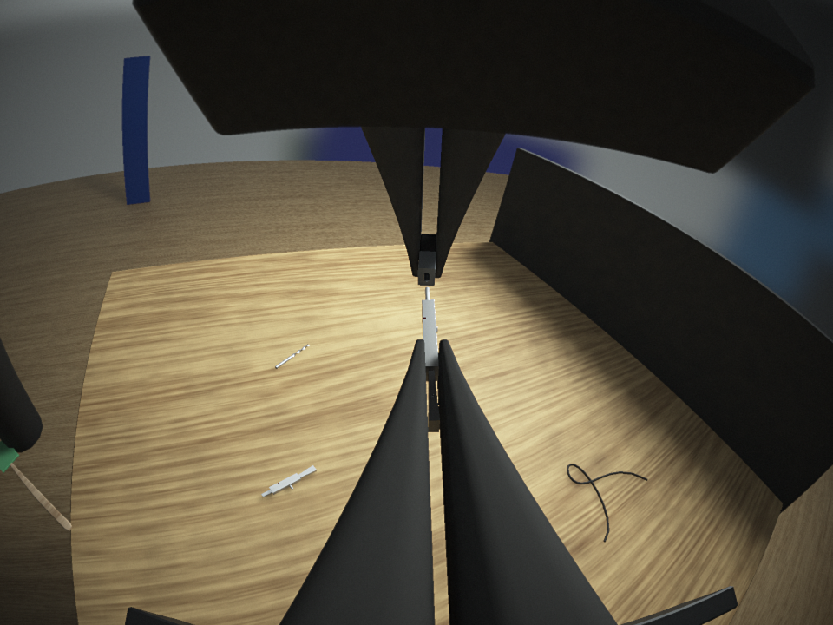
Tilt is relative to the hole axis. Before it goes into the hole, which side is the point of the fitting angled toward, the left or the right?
It's angled toward the left.
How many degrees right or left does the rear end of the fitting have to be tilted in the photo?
4° left.
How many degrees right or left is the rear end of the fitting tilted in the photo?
4° right.
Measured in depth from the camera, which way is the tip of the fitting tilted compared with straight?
Away from the camera
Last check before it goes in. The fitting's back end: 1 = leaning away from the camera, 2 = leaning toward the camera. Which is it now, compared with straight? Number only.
2
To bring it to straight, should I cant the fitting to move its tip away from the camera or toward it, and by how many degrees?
Tip toward the camera, 4°
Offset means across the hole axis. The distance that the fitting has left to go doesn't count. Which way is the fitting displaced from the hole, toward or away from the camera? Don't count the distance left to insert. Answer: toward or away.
away
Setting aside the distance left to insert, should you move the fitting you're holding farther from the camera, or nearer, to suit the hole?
Nearer
